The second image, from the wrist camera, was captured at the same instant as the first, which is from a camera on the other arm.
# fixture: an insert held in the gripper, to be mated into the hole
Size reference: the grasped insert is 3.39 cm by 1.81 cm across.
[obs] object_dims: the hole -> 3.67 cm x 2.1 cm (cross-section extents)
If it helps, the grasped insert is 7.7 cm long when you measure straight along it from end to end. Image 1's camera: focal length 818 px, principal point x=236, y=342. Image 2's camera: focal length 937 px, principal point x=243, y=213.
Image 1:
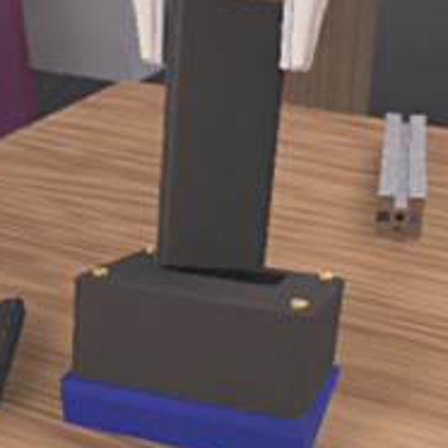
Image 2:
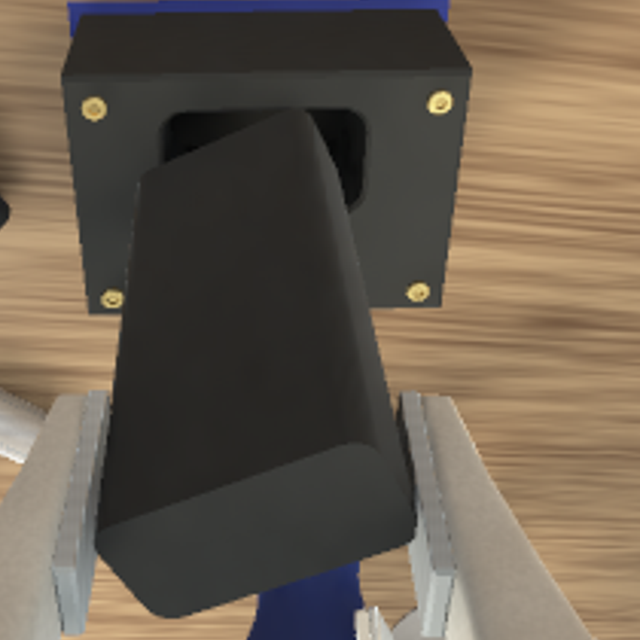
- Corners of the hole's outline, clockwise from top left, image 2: x=160, y=114, x=369, y=110, x=361, y=211, x=166, y=215
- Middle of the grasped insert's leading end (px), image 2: x=238, y=180
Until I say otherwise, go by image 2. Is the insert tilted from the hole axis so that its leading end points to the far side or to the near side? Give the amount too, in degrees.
1° to the near side
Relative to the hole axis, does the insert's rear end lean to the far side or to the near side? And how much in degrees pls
1° to the far side
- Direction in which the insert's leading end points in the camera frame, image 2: [-0.03, -0.54, 0.84]
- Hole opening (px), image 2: x=264, y=164
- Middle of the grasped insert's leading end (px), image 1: x=209, y=260
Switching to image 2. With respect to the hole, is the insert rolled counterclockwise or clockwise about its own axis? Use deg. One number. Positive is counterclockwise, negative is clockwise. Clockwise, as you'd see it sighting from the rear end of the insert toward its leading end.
25
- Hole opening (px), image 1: x=224, y=271
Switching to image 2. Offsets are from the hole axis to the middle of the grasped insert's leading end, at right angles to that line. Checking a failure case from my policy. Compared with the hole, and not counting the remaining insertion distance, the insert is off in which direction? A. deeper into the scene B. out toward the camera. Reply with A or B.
A
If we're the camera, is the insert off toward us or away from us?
away from us
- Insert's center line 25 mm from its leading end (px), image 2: x=242, y=261
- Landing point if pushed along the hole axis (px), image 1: x=208, y=269
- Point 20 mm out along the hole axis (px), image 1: x=230, y=208
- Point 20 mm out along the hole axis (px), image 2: x=270, y=223
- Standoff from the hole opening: 3 mm
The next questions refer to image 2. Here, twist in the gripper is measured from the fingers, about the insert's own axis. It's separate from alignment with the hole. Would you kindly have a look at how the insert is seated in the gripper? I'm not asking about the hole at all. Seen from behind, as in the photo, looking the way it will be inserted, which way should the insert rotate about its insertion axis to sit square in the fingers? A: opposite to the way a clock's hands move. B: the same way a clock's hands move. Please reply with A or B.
B
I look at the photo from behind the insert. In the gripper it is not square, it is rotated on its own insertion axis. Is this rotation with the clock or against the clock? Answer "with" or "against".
against
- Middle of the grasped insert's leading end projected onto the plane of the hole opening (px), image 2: x=237, y=172
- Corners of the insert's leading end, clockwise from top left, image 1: x=154, y=251, x=256, y=257, x=266, y=270, x=157, y=264
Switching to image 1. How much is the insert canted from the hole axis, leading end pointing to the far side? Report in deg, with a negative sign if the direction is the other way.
1
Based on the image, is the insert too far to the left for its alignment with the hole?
Yes
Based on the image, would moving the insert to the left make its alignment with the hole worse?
Yes
